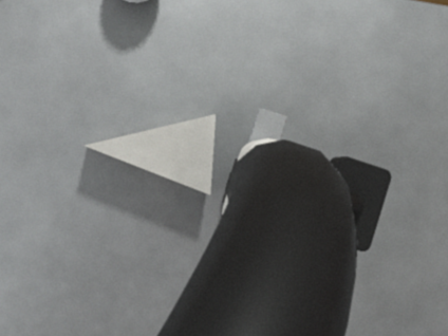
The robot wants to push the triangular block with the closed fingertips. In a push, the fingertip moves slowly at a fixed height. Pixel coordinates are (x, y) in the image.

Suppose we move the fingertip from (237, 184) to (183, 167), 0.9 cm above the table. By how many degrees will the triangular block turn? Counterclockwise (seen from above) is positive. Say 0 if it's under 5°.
-16
